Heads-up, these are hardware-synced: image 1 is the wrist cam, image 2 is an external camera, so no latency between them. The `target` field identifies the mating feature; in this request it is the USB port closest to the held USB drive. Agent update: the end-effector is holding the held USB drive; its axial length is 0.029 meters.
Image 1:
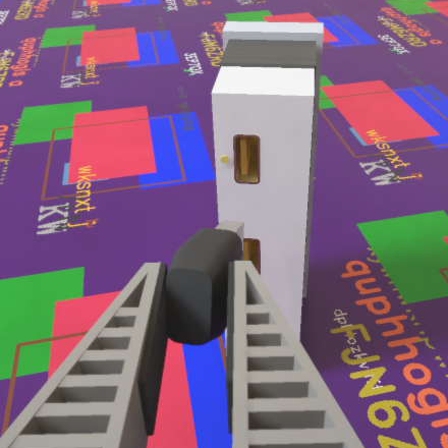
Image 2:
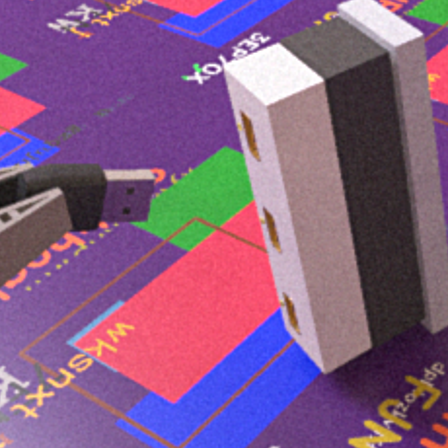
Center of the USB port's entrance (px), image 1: (246, 159)
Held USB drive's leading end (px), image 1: (232, 249)
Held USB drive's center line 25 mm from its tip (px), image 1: (196, 296)
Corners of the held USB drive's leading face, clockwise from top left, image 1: (222, 219), (244, 221), (242, 279), (220, 277)
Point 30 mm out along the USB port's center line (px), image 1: (230, 241)
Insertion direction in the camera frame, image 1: [0.11, -0.55, 0.83]
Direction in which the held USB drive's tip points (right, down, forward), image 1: [0.20, -0.15, 0.97]
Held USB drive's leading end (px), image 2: (149, 195)
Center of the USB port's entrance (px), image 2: (250, 136)
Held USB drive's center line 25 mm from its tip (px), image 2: (39, 198)
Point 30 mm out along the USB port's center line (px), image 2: (136, 186)
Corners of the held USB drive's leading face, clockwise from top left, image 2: (150, 169), (156, 178), (147, 221), (142, 212)
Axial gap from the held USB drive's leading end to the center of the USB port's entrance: 2.78 cm
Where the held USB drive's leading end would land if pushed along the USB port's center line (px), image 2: (253, 148)
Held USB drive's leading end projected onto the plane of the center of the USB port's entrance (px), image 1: (246, 173)
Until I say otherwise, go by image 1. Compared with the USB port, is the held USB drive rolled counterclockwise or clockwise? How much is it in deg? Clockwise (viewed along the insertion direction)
0 deg
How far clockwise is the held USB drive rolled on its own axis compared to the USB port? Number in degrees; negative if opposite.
0
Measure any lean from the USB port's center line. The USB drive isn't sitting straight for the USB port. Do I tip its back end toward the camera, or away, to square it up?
Away
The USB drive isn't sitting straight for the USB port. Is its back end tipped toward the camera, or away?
Toward
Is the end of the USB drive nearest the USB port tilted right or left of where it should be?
right
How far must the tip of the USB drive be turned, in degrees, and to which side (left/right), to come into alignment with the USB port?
10 degrees, left
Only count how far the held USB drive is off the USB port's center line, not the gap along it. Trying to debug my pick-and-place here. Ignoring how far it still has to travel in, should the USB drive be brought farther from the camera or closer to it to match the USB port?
Closer
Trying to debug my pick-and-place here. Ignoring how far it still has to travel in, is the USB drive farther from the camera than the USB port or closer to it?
Farther
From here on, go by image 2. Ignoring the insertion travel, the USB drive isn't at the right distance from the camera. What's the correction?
Bring it closer to the camera.
